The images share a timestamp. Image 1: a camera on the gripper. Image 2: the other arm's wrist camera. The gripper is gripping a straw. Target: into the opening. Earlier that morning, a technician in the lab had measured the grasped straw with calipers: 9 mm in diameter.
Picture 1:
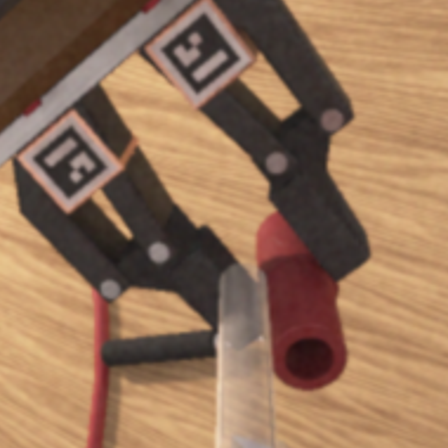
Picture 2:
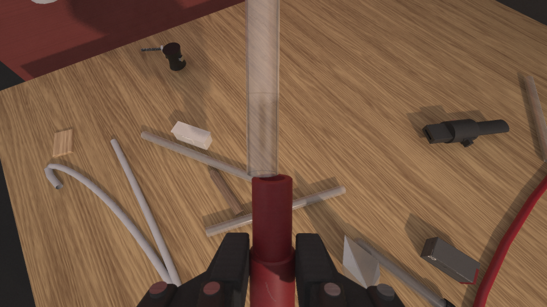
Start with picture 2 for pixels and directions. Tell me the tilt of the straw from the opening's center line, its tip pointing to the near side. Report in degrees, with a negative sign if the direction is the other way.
0
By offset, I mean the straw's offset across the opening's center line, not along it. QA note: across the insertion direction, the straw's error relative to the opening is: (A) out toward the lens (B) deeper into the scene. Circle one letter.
A
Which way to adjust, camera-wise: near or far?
Far.
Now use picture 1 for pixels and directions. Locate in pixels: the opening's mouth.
[309, 359]
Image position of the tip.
[243, 284]
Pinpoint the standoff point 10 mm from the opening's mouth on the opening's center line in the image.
[313, 384]
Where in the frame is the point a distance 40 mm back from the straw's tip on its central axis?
[245, 399]
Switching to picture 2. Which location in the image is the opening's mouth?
[272, 177]
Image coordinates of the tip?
[262, 173]
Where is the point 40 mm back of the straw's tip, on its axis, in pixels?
[262, 25]
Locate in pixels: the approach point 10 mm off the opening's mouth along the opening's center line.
[272, 153]
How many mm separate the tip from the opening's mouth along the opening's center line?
7.4 mm
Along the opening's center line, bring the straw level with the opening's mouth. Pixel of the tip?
[262, 198]
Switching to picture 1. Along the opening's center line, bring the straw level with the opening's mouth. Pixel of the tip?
[242, 267]
